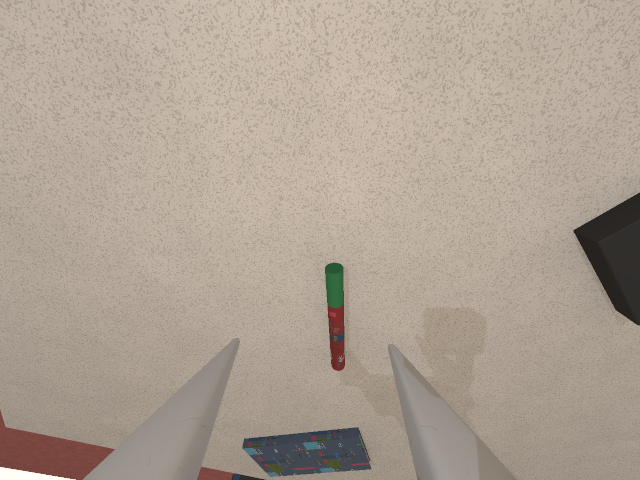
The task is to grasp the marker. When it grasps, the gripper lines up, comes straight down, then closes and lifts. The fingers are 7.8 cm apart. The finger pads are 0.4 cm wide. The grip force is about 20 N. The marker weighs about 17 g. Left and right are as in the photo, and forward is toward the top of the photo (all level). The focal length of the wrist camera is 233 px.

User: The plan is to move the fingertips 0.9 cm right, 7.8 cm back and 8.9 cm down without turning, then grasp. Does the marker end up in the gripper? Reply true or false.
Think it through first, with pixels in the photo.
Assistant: Open fingertips: [288, 314] and [364, 317]
Their height above the table: 0.5 cm
Way in: clear.
The fingers overlap it by 1.1 cm from their tips.
Width at the pads: 1.6 cm
Once gripped, the pads press on it about 10° from head-on.
Weight: about 17 g
Center of mass: [336, 322], 0.6 cm horizontally from the middle of where it's gripped
The pads can hold that.
Answer: true
